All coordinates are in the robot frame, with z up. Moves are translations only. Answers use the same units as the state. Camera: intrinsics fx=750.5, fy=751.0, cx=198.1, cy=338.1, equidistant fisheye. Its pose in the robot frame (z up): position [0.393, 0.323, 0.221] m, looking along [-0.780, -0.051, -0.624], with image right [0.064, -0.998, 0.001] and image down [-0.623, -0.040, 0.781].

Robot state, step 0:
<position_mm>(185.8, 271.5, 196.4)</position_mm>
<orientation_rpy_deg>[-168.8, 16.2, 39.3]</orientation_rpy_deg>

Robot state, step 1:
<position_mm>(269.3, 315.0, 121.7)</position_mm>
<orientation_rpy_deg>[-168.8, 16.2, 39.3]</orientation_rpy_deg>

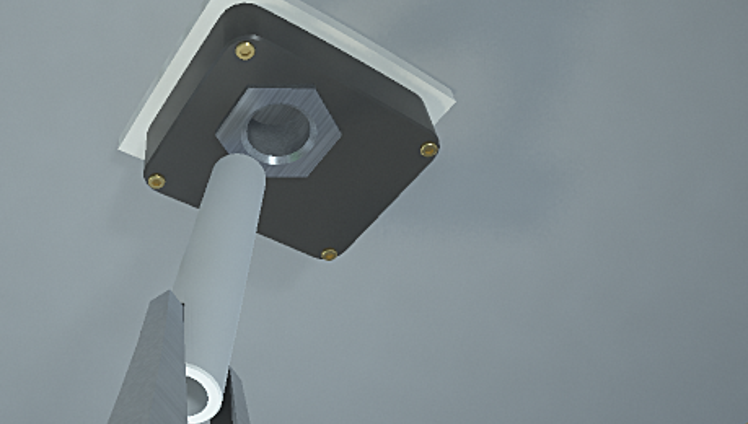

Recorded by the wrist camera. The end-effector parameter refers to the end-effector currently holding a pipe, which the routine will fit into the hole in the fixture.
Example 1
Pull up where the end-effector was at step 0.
(185.8, 271.5, 196.4)
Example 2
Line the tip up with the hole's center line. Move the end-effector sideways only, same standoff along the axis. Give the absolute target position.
(276.4, 302.7, 121.7)
